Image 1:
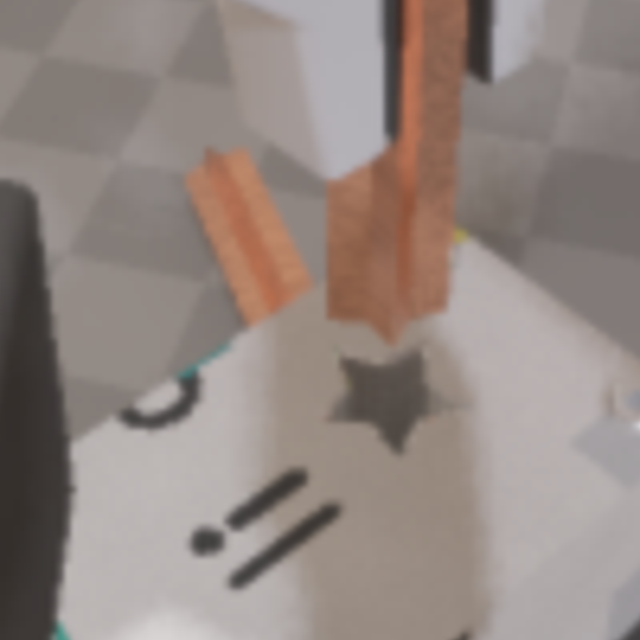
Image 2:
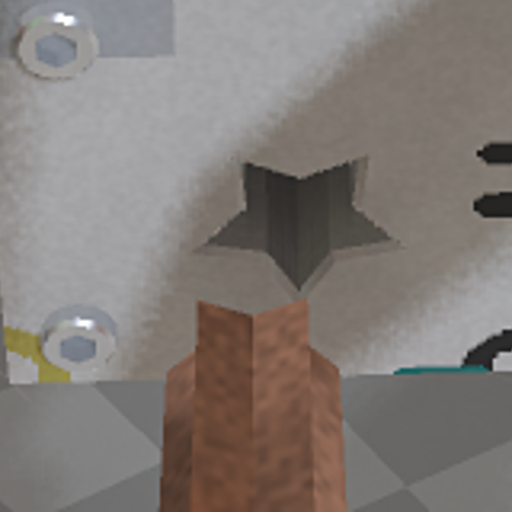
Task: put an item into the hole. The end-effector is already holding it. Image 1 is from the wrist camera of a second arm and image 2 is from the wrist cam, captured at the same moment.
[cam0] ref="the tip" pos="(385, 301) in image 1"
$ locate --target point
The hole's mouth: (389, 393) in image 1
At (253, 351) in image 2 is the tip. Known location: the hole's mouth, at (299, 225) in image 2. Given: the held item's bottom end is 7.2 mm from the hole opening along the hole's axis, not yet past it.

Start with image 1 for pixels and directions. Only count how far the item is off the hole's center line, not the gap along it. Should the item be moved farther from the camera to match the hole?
No

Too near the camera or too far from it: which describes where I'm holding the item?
Too far from it.

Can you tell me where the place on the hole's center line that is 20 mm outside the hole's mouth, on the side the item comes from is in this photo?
(394, 246)

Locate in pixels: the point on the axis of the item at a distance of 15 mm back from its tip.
(388, 188)

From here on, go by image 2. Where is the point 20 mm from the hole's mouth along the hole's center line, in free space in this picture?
(306, 471)

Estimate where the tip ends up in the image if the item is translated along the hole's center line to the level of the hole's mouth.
(253, 270)

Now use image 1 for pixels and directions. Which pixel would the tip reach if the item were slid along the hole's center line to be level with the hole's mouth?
(383, 351)
